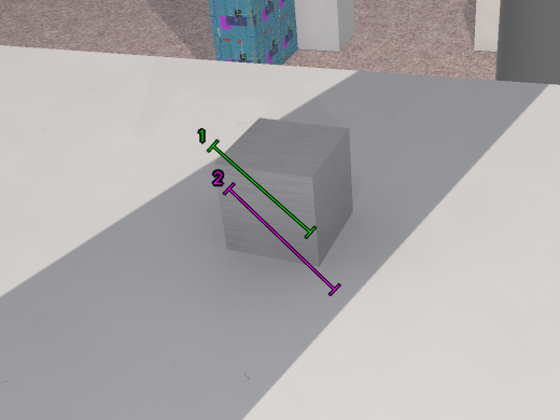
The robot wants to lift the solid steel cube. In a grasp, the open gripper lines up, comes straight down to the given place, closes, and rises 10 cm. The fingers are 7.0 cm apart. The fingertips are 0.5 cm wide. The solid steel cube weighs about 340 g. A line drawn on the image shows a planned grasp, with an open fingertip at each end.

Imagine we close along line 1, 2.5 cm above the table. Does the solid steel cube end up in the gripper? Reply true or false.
false
